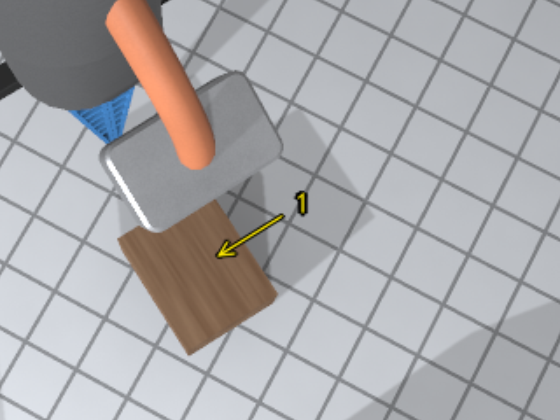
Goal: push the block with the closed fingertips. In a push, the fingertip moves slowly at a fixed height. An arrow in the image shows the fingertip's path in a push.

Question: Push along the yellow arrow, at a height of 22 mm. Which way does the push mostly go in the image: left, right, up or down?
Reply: left

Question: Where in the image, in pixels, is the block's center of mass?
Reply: (197, 272)

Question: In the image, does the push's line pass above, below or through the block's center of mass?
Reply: Through it

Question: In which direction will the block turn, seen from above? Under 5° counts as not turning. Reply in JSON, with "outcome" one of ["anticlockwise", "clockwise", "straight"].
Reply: {"outcome": "straight"}
